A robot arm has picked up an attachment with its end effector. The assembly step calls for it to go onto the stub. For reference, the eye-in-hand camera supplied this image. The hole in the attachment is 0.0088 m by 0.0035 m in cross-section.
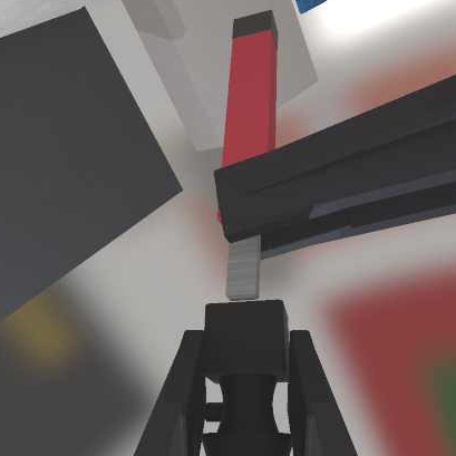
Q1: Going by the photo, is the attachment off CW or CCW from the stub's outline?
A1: It's off 6° CW.
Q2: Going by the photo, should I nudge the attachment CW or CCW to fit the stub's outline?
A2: Nudge it 6° CCW.
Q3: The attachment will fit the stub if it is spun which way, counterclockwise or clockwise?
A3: counterclockwise
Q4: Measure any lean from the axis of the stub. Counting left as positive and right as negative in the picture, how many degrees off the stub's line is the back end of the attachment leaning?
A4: -2°
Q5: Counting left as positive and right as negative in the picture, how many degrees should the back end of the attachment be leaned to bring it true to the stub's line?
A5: 2°
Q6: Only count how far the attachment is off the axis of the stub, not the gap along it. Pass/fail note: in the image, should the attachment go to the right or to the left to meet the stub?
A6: To the left
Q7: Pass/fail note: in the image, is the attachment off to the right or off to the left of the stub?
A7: Off to the right
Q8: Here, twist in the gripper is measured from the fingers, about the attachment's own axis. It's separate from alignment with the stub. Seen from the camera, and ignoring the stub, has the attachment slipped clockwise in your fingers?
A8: No
